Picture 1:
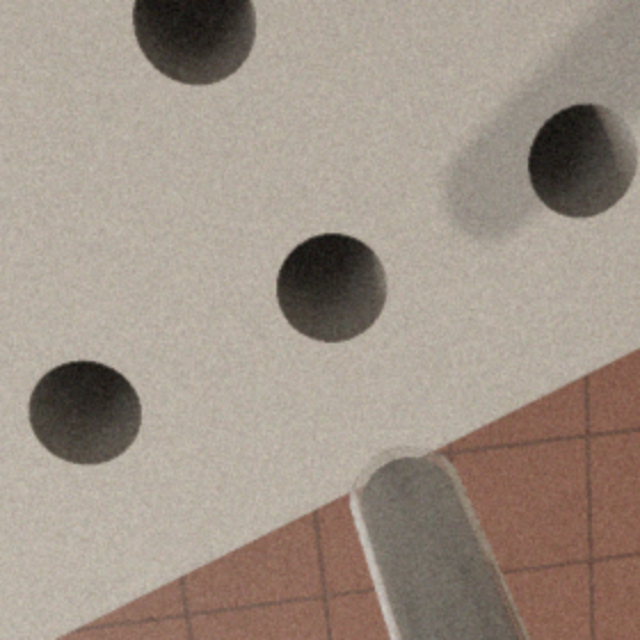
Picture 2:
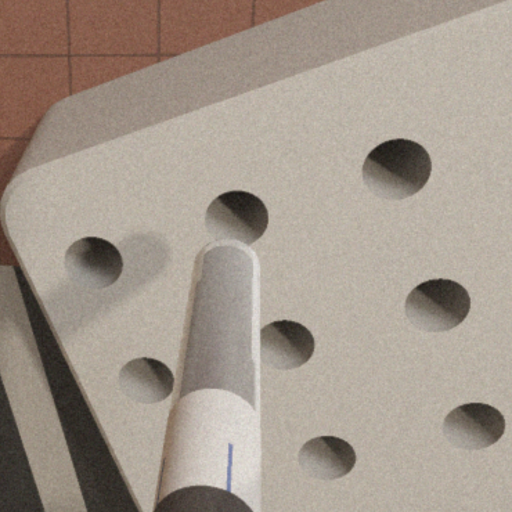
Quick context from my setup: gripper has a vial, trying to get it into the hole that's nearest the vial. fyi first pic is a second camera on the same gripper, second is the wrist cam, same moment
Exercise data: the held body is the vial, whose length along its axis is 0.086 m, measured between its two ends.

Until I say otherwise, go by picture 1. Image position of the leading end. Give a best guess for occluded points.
(404, 491)
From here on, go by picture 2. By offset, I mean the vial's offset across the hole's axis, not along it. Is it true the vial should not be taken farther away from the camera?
No
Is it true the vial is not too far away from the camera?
Yes
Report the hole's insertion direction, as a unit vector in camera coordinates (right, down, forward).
[0.18, -0.47, 0.86]
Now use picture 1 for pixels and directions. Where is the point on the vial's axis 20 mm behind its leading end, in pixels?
(454, 626)
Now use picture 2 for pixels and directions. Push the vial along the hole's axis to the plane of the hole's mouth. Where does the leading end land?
(228, 177)
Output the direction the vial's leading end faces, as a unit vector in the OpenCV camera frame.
[0.21, -0.39, 0.90]
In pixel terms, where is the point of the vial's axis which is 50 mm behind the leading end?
(209, 472)
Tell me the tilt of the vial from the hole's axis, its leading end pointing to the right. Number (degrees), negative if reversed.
1
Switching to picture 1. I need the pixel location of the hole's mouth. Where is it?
(332, 288)
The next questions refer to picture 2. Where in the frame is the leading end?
(226, 266)
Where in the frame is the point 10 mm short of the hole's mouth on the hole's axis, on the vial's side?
(236, 245)
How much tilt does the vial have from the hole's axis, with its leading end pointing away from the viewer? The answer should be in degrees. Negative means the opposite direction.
5
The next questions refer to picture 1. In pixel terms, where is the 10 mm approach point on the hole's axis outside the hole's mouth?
(344, 320)
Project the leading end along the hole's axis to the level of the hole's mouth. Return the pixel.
(357, 362)
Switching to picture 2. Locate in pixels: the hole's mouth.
(236, 219)
